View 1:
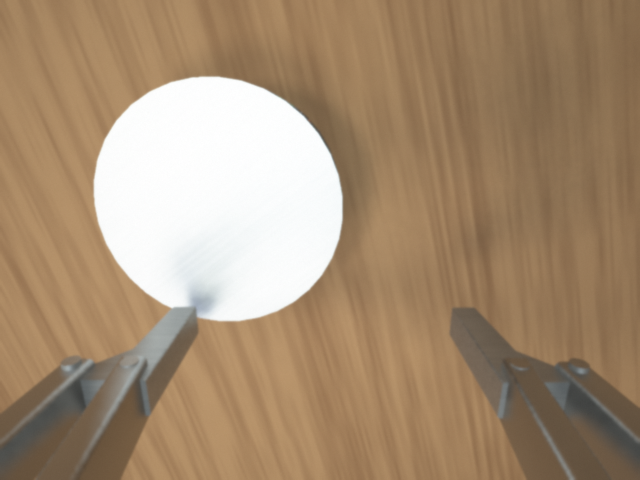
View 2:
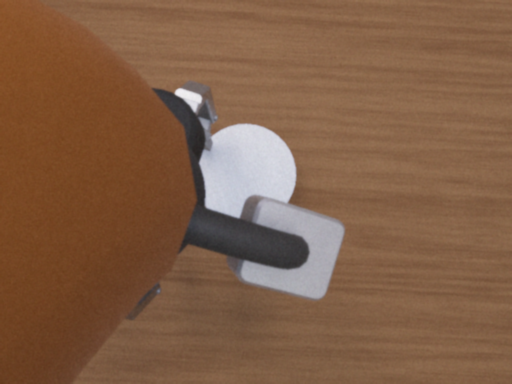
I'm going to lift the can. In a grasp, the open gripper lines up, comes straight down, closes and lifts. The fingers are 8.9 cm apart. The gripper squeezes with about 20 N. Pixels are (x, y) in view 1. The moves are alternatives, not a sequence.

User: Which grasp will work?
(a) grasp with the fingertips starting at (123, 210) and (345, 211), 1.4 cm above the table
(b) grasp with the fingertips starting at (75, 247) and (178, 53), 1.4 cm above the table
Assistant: (a)
